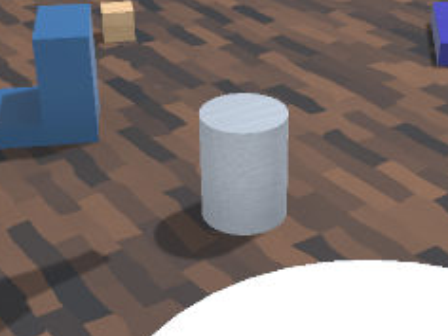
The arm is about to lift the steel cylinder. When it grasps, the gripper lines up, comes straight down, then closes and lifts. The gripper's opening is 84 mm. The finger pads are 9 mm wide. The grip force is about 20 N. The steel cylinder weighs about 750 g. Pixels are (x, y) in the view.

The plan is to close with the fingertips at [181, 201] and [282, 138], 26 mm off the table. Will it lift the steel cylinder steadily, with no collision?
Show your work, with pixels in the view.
Way in: clear.
The fingers overlap it by 34 mm from their tips.
Width at the pads: 44 mm
Once gripped, the pads press on it head-on.
Weight: about 750 g
Center of mass: [244, 163], 5 mm horizontally from the middle of where it's gripped
The pads can hold that.
Answer: Yes
